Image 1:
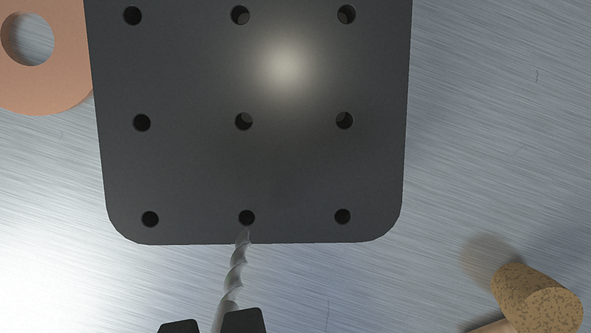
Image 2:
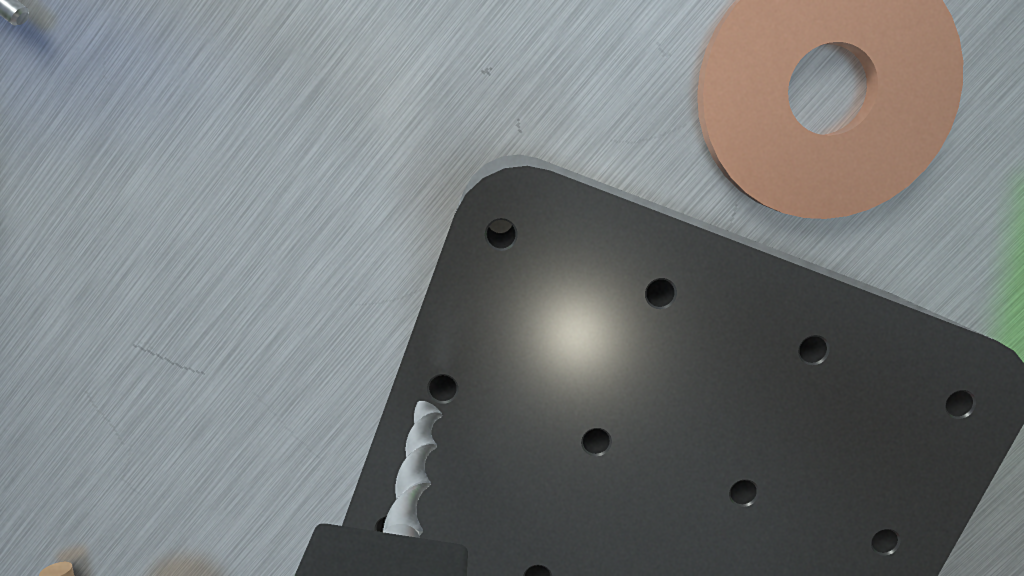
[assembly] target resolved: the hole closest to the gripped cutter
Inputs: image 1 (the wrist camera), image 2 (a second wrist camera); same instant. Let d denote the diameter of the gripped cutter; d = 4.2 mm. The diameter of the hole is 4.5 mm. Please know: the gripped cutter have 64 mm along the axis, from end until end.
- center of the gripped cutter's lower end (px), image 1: [245, 234]
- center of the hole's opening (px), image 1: [246, 218]
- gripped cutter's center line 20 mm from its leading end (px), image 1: [237, 270]
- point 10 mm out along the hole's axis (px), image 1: [243, 231]
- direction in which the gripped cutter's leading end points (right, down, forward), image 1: [-0.02, -0.22, 0.97]
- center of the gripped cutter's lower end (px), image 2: [429, 409]
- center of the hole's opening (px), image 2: [442, 388]
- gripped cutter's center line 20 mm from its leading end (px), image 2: [415, 471]
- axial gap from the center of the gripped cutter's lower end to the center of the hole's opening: 8.9 mm
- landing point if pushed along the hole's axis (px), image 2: [433, 388]
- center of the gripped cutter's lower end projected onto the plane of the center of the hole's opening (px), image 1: [248, 222]

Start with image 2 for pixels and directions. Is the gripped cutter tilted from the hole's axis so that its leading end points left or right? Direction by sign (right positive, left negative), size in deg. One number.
0

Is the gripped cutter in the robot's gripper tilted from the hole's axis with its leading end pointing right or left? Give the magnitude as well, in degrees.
0°

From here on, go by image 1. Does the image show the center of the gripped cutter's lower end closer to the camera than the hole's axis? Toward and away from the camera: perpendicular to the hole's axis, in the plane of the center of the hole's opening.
no

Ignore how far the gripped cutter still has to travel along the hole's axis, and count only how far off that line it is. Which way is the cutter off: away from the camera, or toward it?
away
